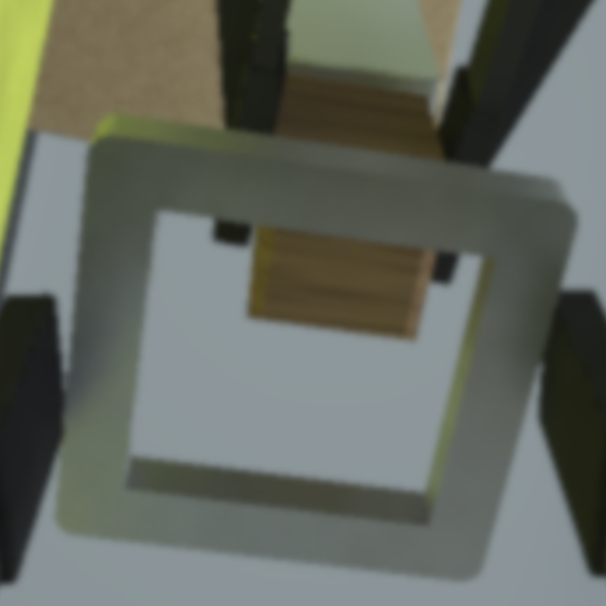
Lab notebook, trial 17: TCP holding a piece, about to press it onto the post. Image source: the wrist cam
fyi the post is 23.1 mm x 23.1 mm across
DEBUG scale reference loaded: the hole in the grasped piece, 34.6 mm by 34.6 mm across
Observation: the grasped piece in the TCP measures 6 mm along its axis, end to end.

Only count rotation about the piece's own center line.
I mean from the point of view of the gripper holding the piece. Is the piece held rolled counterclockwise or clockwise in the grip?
clockwise
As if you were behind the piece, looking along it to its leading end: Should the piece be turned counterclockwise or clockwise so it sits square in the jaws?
counterclockwise
